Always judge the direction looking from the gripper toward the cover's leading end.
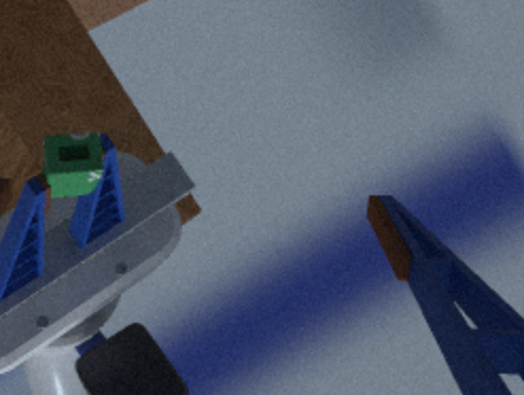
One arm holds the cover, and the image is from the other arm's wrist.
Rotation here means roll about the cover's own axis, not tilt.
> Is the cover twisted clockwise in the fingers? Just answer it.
No
